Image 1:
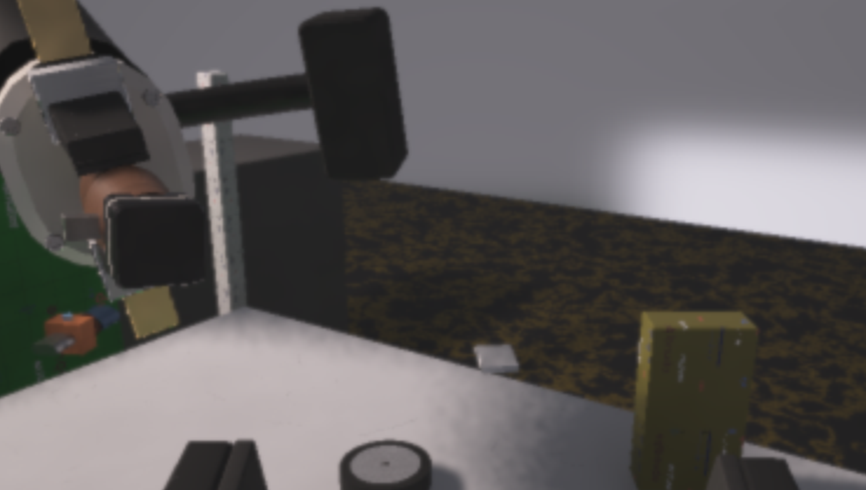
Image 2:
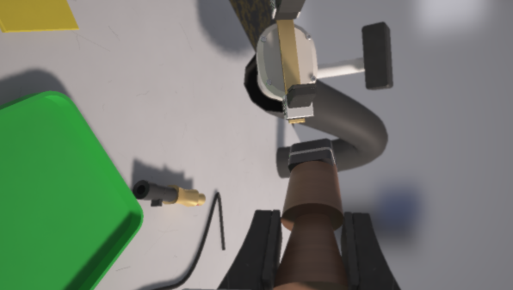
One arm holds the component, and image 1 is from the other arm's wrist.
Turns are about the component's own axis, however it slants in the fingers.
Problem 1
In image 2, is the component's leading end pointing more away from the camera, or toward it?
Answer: Away

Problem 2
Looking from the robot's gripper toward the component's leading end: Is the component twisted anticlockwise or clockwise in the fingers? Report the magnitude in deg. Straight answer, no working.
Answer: 15° anticlockwise

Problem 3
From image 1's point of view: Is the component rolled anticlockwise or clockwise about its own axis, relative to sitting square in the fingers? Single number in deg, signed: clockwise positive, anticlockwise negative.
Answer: +15

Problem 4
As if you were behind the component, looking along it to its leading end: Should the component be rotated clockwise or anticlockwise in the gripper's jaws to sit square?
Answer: Clockwise
